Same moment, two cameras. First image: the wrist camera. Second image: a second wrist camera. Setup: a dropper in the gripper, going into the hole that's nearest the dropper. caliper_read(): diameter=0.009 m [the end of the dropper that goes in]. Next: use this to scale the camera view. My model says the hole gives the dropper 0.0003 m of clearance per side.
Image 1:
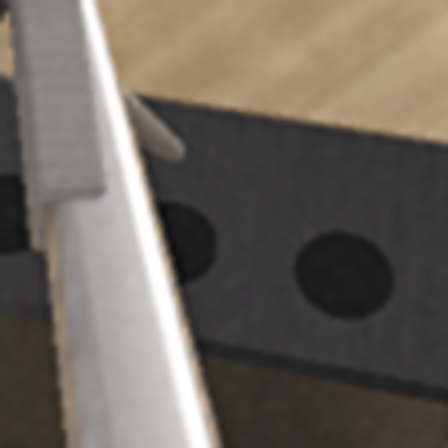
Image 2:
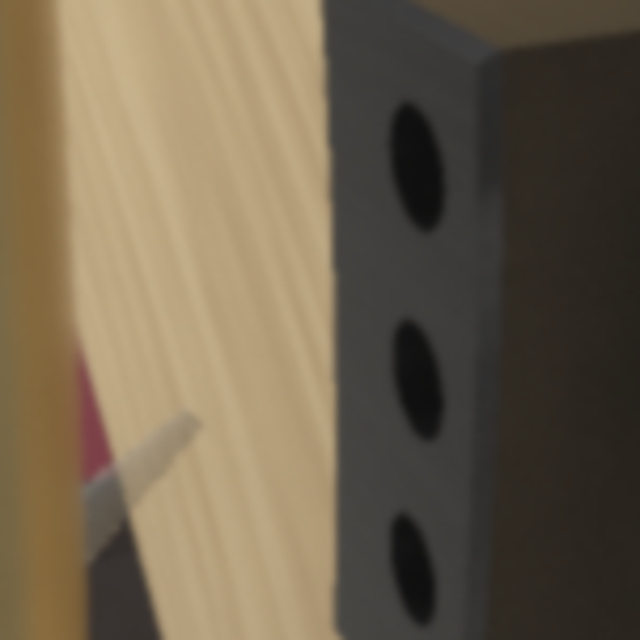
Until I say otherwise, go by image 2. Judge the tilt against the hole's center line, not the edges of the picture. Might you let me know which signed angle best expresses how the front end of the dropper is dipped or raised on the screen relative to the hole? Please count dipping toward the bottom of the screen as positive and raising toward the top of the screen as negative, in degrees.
-32.2°
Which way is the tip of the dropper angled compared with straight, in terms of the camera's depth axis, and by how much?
Toward the camera, 10.2°
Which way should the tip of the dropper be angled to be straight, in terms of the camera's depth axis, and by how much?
Away from the camera, 10.2°
